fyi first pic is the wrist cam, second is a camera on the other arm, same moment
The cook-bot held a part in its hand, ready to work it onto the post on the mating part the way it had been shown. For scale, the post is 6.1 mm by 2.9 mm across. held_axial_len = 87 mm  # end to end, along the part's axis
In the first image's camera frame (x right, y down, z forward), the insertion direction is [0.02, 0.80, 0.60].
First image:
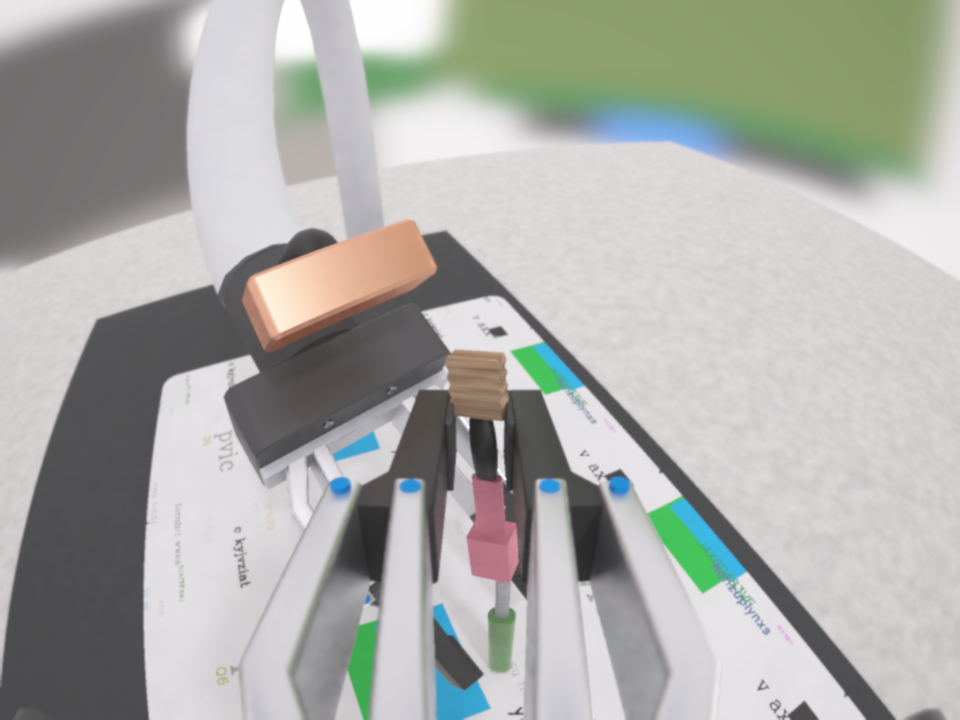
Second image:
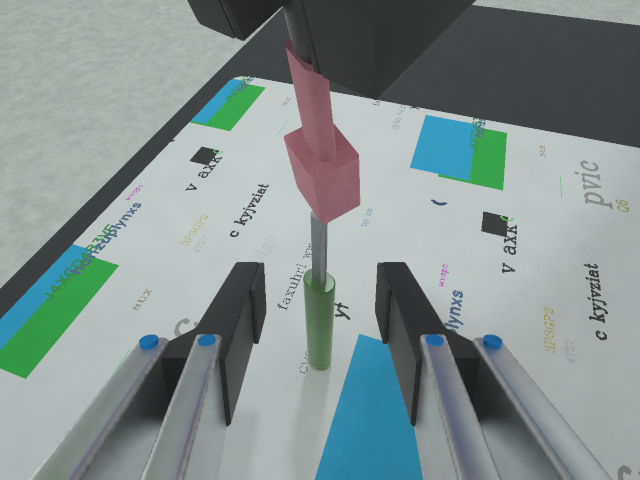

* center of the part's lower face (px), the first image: (495, 568)
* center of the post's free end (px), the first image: (503, 581)
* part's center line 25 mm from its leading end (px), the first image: (490, 520)
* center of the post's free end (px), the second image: (319, 216)
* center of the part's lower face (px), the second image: (328, 195)
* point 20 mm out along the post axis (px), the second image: (318, 163)
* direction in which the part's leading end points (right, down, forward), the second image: [0.10, 0.45, 0.88]
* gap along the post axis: 10.6 mm
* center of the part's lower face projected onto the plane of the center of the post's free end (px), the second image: (327, 221)
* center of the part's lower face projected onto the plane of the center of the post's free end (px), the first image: (495, 581)
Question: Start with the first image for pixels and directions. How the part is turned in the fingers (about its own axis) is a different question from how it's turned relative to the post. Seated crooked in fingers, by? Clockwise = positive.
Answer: +20°
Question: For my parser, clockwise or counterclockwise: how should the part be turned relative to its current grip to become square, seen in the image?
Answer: counterclockwise
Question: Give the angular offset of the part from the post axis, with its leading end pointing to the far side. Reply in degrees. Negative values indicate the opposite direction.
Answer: -13
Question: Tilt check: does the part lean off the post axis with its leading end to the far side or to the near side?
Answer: near side
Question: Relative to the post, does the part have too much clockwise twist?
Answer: Yes.
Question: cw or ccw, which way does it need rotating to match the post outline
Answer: ccw
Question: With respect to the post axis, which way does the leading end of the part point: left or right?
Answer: right
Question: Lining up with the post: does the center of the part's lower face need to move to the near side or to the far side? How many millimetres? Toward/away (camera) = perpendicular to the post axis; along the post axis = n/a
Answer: far side, 0.3 mm
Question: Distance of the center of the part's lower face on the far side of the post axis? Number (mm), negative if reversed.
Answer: -0.3
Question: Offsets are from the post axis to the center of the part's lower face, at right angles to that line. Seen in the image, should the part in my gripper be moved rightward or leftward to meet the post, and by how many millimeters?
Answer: Rightward, 3.2 mm
